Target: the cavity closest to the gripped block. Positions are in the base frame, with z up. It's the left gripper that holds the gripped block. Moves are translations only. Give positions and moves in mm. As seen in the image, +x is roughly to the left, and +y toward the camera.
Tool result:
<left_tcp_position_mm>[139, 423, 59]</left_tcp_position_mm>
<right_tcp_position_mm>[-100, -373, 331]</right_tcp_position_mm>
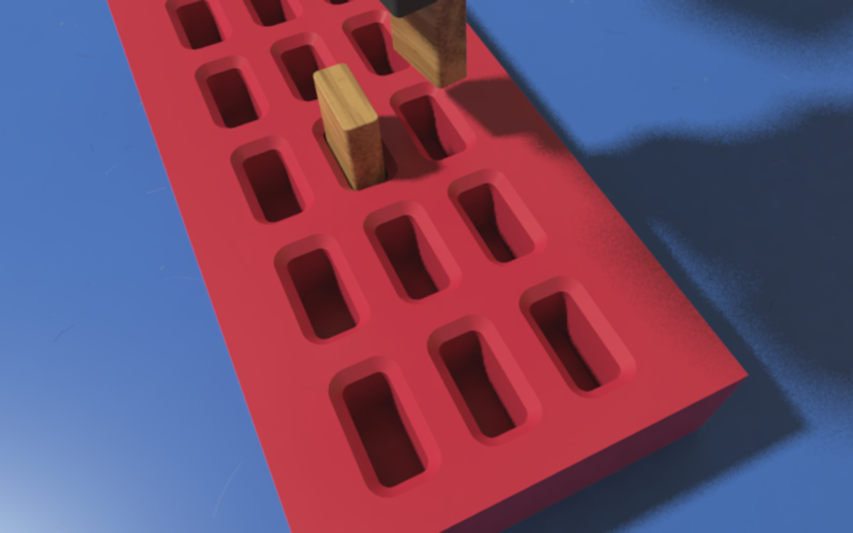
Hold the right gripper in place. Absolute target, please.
[-100, -373, 331]

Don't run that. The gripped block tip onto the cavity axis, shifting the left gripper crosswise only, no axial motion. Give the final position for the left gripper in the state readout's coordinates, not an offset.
[139, 426, 59]
